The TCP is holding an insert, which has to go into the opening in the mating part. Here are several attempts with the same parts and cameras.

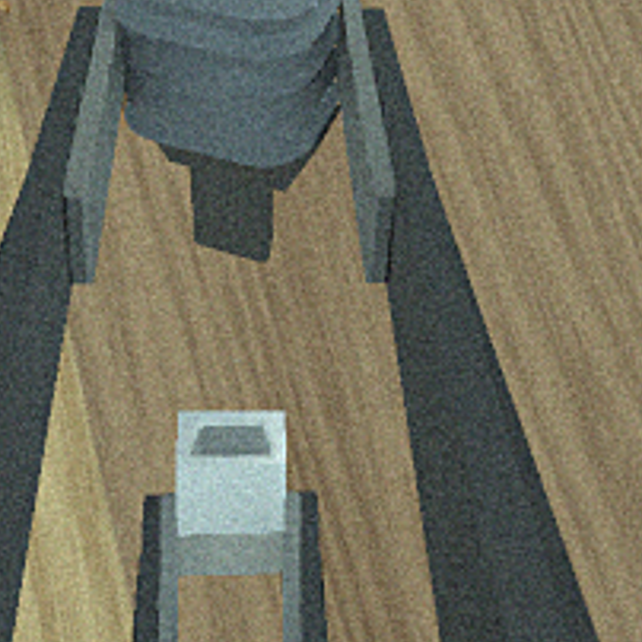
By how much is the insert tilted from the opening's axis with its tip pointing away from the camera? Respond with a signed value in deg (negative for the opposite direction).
+3.2
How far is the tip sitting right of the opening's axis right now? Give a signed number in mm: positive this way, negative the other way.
+0.4
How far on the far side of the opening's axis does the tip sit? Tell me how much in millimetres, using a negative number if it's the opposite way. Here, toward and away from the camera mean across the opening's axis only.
+8.4
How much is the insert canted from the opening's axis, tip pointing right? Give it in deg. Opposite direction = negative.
+1.4
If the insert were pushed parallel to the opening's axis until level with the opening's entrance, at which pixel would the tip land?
(235, 390)

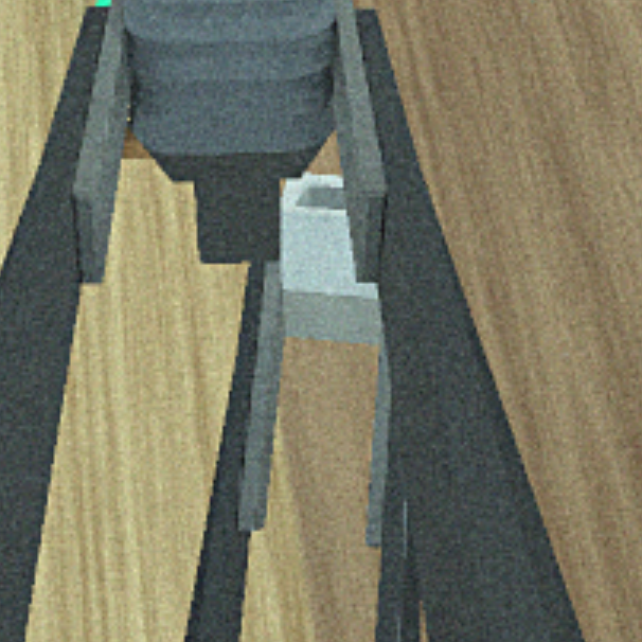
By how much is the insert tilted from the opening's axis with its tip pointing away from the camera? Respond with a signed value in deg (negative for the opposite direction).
+0.2
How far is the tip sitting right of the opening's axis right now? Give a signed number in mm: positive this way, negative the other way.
-13.3
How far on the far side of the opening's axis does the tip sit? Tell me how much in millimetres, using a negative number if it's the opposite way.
-13.1
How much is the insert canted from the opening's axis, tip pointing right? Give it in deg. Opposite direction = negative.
-1.7
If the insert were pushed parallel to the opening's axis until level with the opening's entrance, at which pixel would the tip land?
(240, 261)

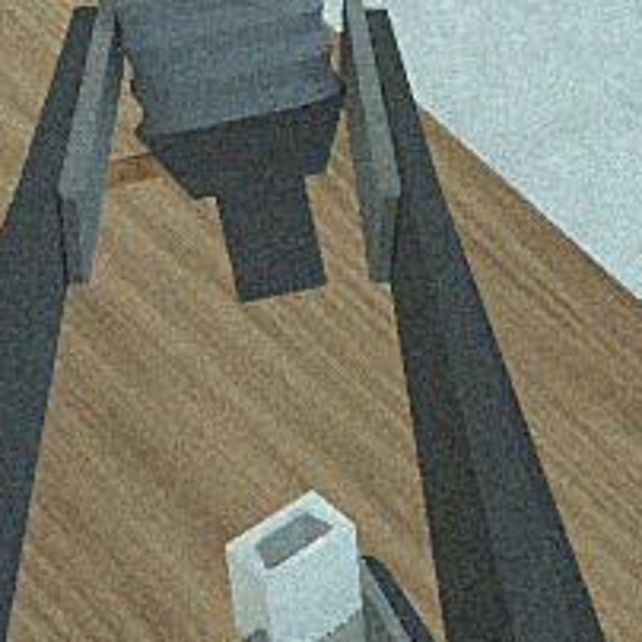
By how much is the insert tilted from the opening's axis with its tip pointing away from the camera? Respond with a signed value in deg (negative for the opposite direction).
-12.3
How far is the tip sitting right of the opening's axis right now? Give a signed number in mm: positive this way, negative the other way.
+2.5
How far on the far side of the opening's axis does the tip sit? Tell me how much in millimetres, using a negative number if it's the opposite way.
-3.4
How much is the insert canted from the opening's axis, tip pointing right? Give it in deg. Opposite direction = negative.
+6.3
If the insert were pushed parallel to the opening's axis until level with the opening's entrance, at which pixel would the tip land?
(311, 551)

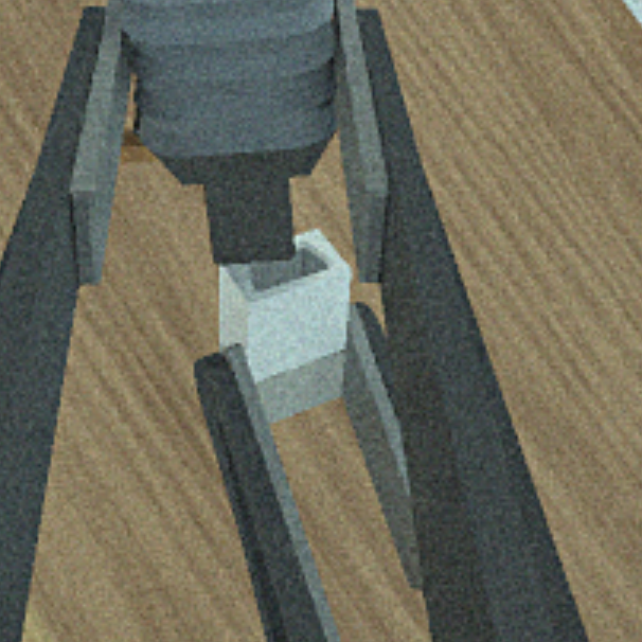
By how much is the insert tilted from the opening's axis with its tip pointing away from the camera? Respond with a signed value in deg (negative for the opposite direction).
-0.4
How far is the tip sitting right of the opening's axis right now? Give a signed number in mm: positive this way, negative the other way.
-4.1
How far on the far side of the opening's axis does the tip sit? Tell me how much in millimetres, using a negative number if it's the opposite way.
-0.2
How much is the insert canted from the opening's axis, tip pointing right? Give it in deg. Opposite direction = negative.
+5.5
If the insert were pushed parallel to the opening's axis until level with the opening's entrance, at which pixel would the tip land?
(254, 264)

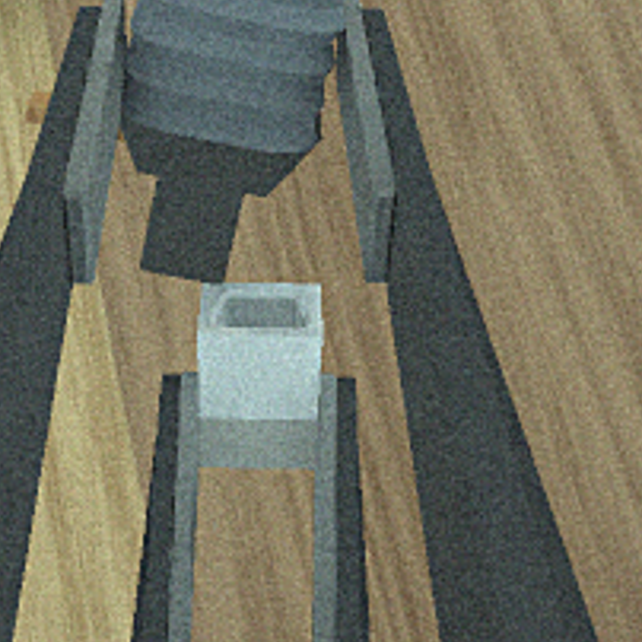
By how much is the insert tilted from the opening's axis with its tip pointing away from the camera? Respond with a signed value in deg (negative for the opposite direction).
-9.6
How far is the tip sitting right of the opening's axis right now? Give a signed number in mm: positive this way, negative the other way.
-9.7
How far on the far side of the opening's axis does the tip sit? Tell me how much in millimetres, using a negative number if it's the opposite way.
+5.3
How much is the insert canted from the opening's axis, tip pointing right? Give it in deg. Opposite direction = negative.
-11.3
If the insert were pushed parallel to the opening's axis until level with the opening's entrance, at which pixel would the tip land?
(182, 279)

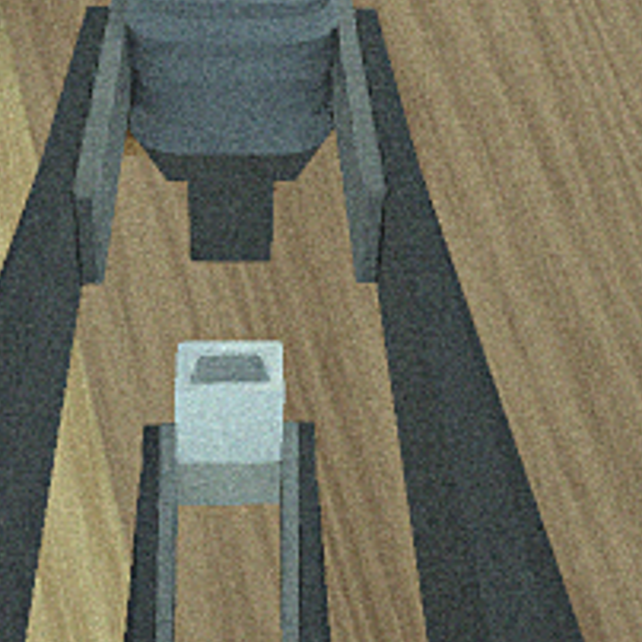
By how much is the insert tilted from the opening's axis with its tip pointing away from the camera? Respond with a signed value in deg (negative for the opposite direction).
0.0
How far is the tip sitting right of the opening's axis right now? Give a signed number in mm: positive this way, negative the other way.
0.0
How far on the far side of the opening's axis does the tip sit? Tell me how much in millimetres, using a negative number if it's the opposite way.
0.0
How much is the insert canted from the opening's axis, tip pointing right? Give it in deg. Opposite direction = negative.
0.0
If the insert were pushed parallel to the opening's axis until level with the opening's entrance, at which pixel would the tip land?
(229, 366)

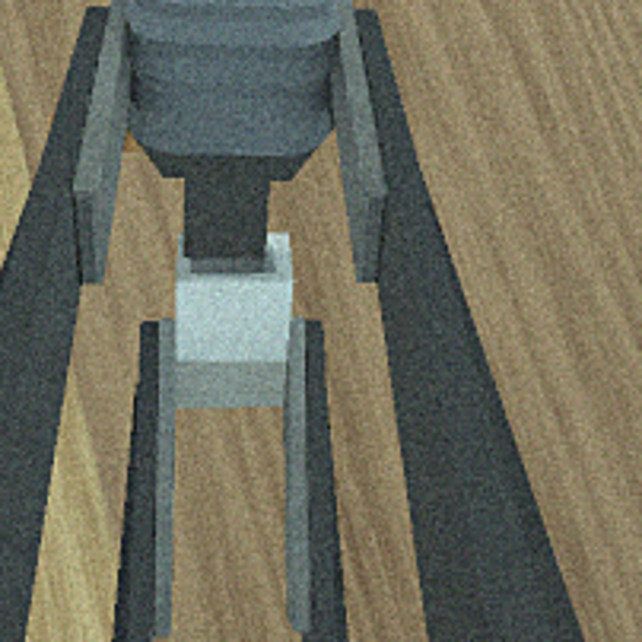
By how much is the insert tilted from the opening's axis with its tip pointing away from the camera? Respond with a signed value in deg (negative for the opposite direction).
0.0
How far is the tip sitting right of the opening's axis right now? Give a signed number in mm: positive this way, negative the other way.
-1.4
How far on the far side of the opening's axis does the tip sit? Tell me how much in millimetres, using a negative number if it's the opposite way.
+0.5
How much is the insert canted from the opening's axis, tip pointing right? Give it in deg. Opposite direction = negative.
0.0
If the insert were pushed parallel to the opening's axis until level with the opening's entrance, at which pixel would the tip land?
(224, 254)

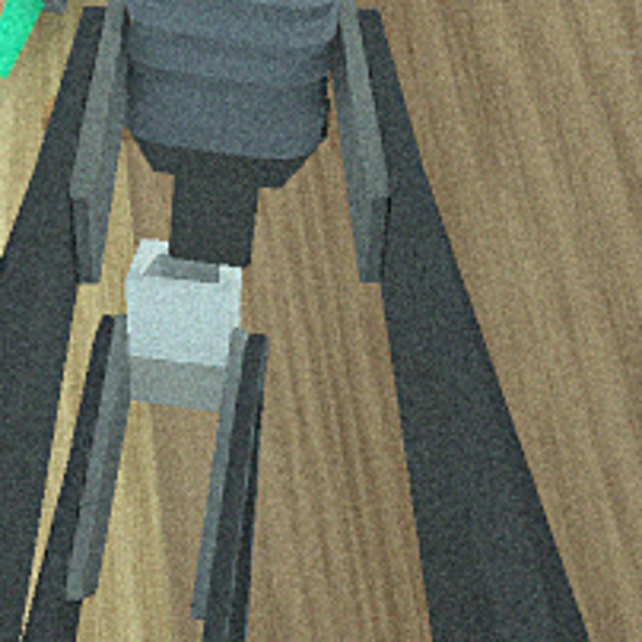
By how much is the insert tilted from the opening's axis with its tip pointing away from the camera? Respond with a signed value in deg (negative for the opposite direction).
+0.5
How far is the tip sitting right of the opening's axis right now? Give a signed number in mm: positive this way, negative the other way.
+3.6
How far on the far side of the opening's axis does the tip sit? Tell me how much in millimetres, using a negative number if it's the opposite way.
-11.1
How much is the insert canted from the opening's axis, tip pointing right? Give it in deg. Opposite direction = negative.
-4.4
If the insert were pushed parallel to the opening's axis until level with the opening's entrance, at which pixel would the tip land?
(210, 318)
